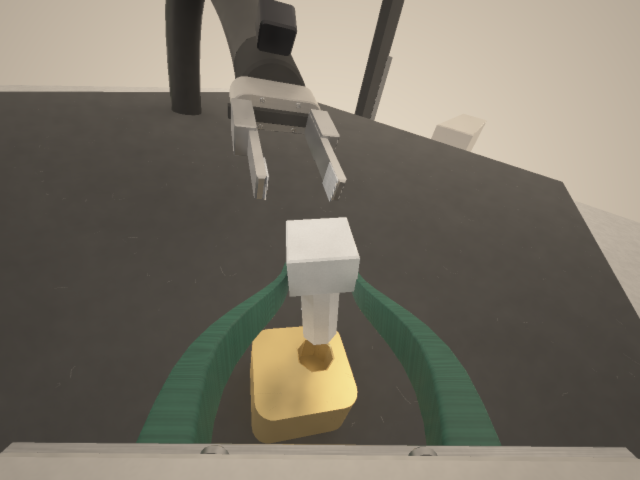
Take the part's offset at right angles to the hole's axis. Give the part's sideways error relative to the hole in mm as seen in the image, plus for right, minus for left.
-2.5 mm

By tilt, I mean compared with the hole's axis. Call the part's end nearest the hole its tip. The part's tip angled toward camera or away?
away

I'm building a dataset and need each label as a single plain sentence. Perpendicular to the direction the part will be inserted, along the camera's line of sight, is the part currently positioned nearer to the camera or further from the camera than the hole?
It is positioned further from the camera.

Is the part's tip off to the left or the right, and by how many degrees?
The right, 9°
